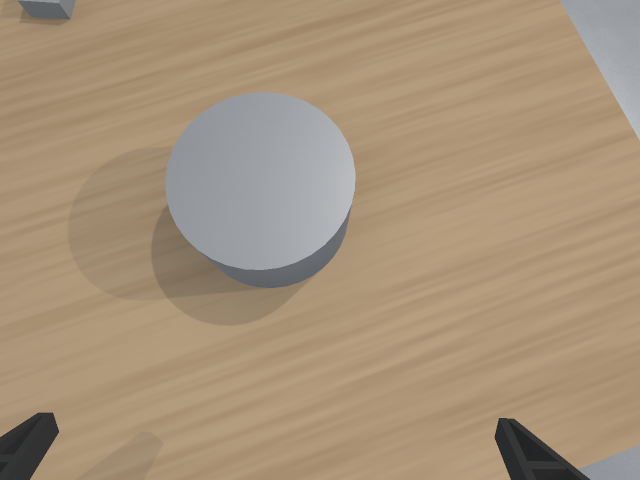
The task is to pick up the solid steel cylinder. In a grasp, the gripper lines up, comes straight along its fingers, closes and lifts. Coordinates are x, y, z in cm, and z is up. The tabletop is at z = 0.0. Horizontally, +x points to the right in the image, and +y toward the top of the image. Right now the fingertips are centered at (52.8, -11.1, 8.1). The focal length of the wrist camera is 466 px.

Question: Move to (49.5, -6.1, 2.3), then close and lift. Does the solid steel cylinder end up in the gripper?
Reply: No.

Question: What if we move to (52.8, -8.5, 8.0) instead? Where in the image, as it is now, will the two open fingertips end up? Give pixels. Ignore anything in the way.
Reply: (72, 308) and (485, 312)
